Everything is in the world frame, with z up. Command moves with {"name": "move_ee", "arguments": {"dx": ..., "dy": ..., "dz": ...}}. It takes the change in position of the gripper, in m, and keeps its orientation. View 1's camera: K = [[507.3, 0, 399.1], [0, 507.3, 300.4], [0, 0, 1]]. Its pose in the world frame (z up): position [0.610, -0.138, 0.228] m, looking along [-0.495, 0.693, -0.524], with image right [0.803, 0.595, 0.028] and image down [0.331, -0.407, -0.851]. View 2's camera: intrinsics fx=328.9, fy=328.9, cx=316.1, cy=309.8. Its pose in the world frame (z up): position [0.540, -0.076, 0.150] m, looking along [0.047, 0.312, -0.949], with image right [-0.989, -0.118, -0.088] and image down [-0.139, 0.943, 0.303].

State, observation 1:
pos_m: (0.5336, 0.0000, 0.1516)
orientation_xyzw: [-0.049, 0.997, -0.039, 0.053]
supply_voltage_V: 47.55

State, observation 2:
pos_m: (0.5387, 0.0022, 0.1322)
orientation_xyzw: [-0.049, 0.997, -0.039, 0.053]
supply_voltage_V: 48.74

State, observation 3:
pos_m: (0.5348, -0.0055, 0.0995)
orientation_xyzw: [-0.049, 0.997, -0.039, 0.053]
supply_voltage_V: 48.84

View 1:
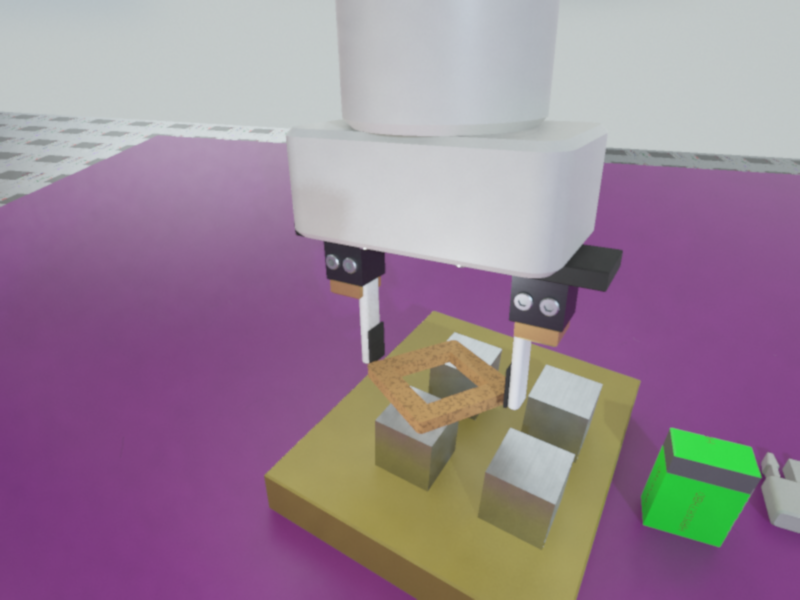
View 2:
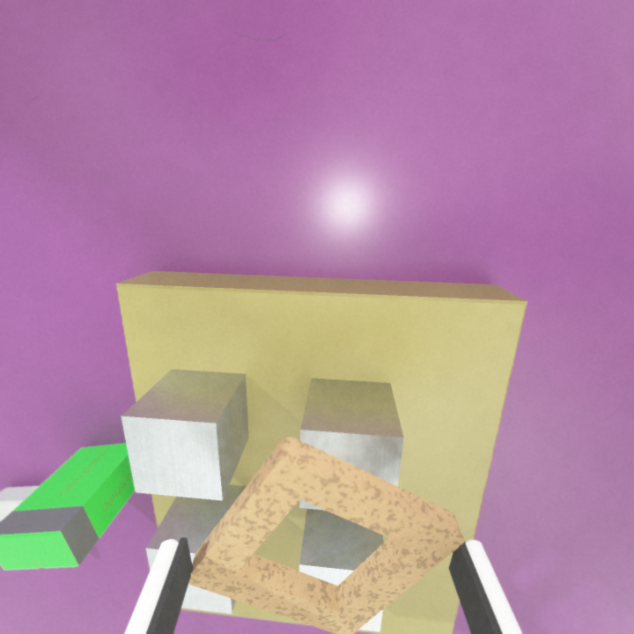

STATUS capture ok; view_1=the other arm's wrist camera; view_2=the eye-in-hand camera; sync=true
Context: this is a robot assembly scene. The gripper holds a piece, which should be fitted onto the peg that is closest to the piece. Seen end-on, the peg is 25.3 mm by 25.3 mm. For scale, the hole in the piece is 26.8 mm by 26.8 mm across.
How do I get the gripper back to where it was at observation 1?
{"name": "move_ee", "arguments": {"dx": -0.0012, "dy": 0.0055, "dz": 0.0521}}

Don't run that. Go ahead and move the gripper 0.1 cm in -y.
{"name": "move_ee", "arguments": {"dx": 0.0000, "dy": -0.0010, "dz": 0.0000}}
